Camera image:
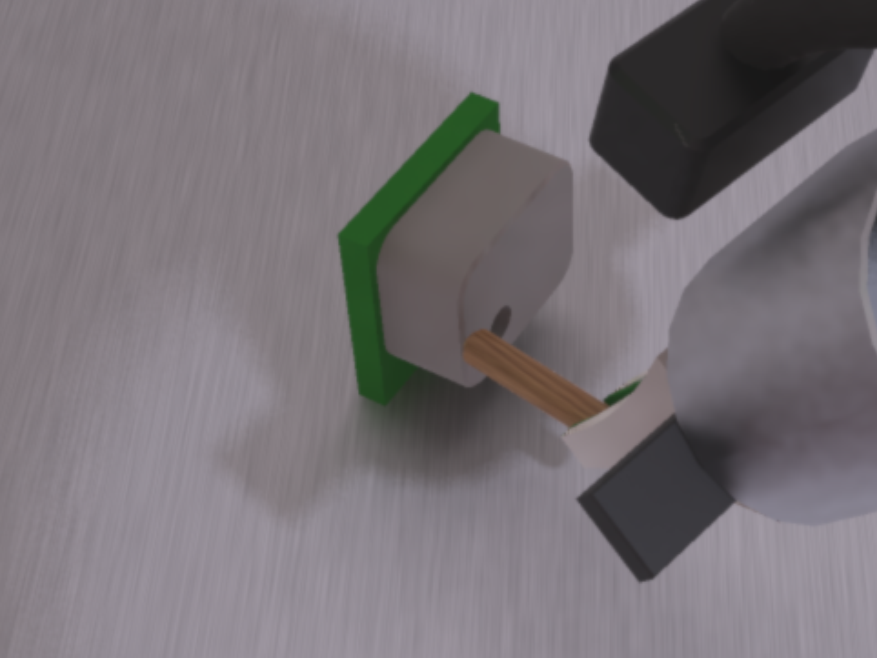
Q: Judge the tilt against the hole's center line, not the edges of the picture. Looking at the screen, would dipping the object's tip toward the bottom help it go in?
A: Yes
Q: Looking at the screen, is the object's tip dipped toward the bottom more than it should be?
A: No
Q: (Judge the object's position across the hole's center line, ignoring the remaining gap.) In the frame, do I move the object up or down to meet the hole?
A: up
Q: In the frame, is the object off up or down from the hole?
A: down
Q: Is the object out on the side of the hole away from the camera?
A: No
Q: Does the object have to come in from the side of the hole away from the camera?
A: No
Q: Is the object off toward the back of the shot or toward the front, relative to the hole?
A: Toward the front
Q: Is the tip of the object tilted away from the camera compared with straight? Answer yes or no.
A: yes
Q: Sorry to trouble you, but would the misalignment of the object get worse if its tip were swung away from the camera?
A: Yes
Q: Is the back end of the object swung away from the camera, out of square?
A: No
